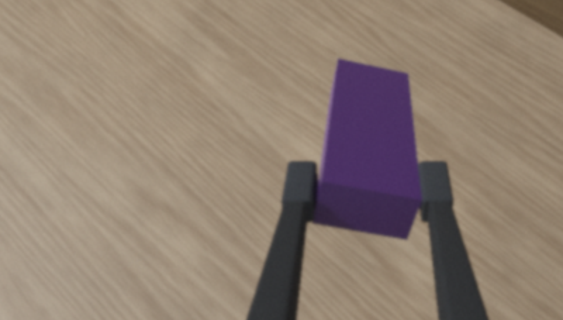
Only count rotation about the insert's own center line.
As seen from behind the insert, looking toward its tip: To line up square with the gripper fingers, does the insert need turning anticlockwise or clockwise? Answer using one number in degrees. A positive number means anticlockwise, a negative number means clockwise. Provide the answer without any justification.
12.7
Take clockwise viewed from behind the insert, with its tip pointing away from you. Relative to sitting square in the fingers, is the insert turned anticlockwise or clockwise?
clockwise
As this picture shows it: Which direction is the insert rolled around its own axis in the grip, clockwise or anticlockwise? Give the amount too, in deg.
12.7° clockwise
